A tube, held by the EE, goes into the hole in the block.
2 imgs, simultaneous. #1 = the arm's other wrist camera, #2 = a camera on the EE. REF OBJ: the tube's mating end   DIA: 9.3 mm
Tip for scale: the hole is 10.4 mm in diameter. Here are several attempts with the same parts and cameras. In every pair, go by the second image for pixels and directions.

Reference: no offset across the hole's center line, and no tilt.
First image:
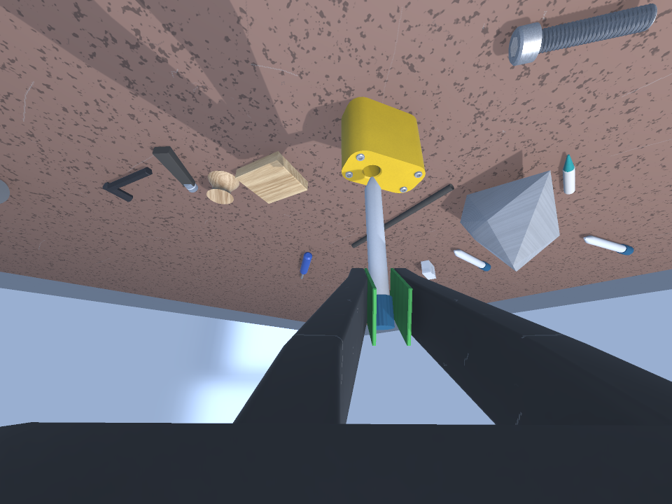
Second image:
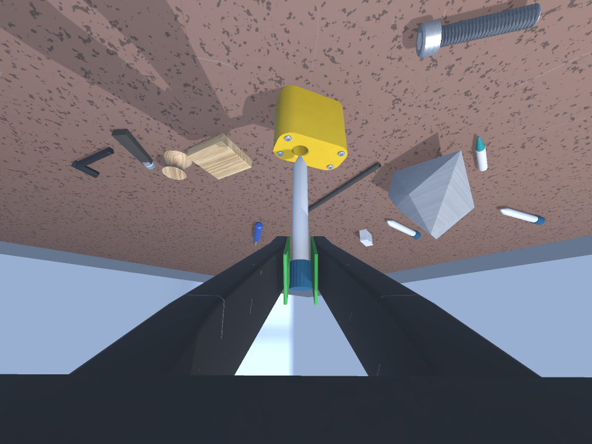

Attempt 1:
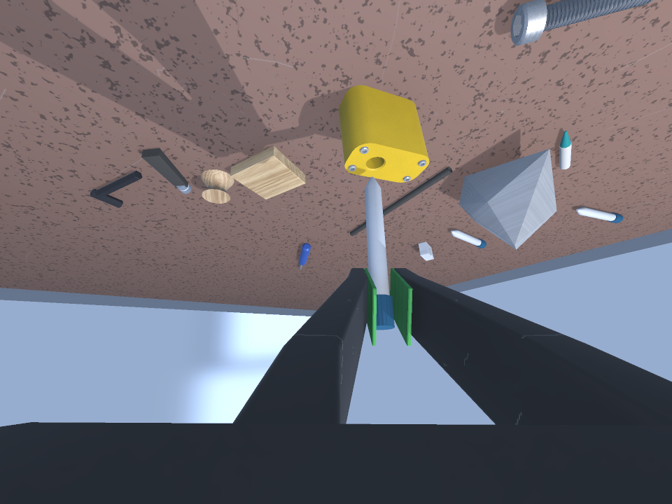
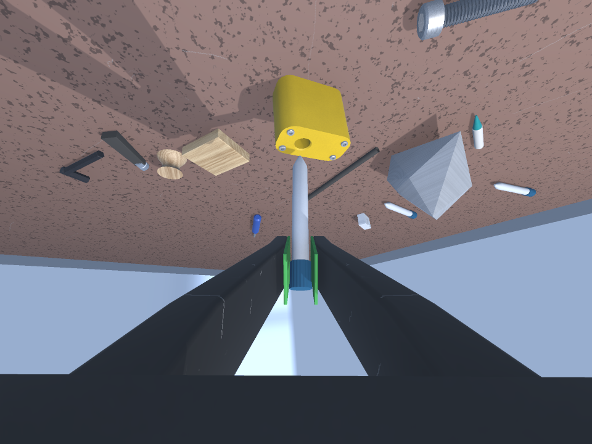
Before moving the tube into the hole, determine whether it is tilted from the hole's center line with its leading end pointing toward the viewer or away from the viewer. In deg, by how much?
Away, 3.9°
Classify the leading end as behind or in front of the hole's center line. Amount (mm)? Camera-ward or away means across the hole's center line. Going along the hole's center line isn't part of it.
Behind, 4.0 mm
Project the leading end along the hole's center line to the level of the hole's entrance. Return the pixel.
(299, 148)

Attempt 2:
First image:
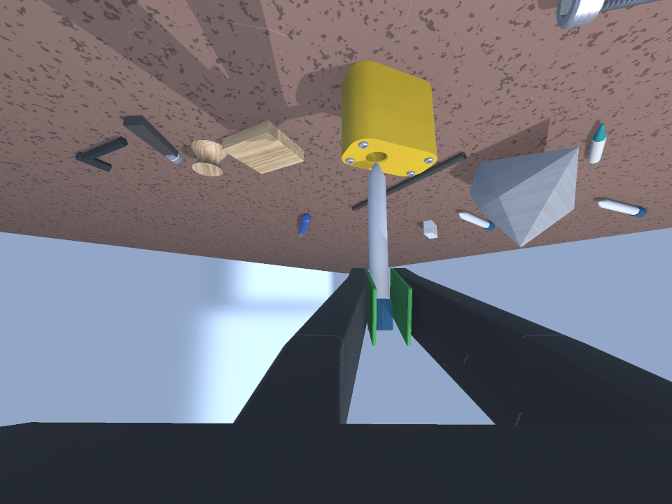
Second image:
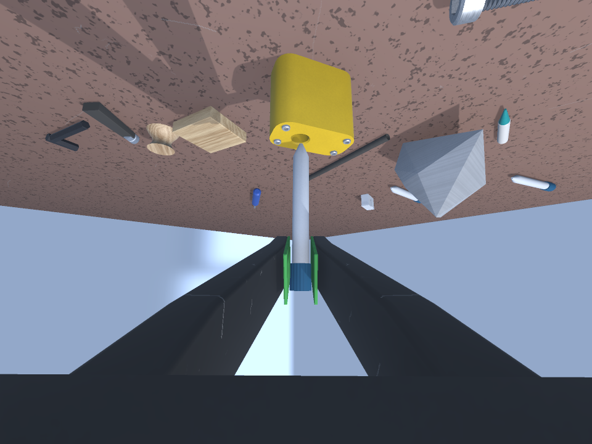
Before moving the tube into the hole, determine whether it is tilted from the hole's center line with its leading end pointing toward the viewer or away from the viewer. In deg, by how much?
Away, 0.9°
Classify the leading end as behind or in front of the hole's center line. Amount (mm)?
Behind, 5.2 mm
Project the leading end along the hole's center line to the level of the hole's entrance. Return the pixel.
(301, 144)
